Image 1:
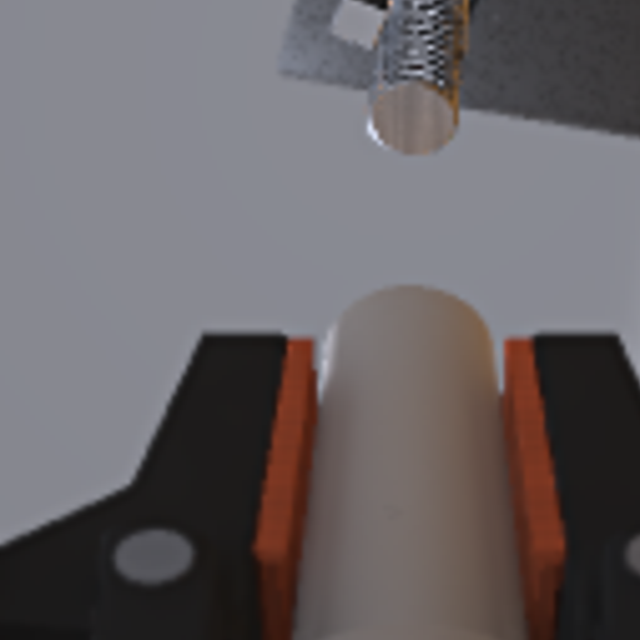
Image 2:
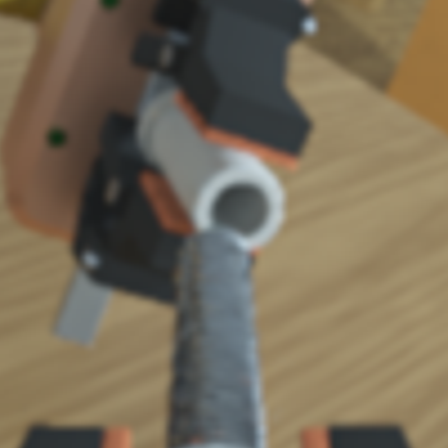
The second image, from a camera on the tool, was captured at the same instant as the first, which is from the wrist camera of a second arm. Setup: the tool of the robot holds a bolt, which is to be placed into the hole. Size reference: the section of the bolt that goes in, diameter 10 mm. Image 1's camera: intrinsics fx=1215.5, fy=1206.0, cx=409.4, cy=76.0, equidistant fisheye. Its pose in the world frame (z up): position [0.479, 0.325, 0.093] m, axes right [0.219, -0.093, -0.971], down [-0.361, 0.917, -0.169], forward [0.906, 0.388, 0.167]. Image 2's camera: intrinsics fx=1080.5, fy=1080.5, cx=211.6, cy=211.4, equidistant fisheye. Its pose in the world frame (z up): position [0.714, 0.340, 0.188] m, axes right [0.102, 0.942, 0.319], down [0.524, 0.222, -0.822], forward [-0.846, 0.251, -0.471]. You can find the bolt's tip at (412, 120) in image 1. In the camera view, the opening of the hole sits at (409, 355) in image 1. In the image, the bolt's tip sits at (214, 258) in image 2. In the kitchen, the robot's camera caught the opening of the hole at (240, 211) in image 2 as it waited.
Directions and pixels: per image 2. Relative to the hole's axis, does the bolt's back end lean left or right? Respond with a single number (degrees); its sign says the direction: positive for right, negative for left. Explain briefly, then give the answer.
Tip at (214, 258)
30 mm back along its center line: (214, 363)
If it were straight, that would be at (274, 361)
The difference has a component of 58.1 px left
At about 8.7 px/mm, that's 58.1 / 8.7 = 6.7 mm
Its back end leans asin(6.7 / 30) = 13° that way, so its tip points right
Answer: -13

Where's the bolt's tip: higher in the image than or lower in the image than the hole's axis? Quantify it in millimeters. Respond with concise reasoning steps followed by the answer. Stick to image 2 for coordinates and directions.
Tip at (214, 258), hole at (240, 211)
Gap along the axis ≈ 27.8 mm
Pushed straight in, it lands at (175, 191)
Its miss has a component of 24.4 px up in the image
Scale that way ≈ 5.79 px/mm
Offset = 24.4 / 5.79 = 4.2 mm
Answer: higher, 4.2 mm

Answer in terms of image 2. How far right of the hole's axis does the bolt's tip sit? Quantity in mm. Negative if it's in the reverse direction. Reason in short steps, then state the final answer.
Tip at (214, 258), hole at (240, 211)
Gap along the axis ≈ 27.8 mm
Pushed straight in, it lands at (175, 191)
Its miss has a component of 64.6 px left
Scale that way ≈ 6.04 px/mm
Offset = 64.6 / 6.04 = 10.7 mm
Answer: -10.7
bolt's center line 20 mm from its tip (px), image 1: (425, 28)
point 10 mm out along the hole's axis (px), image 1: (409, 299)
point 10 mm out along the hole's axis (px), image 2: (255, 233)
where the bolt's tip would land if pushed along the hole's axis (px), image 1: (412, 241)

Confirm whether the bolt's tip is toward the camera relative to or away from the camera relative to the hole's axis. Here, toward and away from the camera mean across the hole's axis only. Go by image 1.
toward
